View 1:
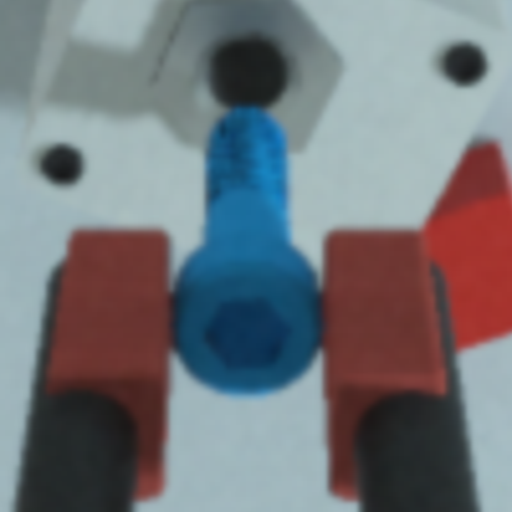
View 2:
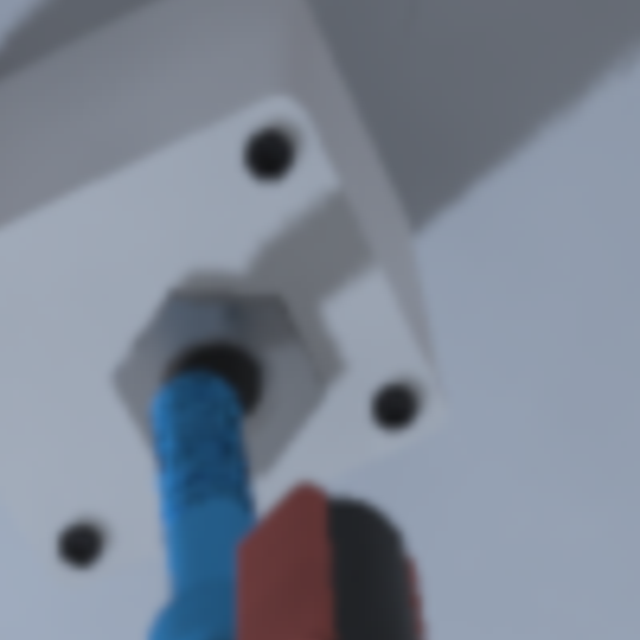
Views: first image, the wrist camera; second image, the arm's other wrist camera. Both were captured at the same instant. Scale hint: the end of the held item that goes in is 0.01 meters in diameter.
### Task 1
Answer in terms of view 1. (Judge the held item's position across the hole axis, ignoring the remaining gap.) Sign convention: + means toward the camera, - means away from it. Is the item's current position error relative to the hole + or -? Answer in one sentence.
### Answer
The error is -.
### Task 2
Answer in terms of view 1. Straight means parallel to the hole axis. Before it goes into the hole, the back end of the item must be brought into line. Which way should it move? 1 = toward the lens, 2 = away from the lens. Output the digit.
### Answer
2
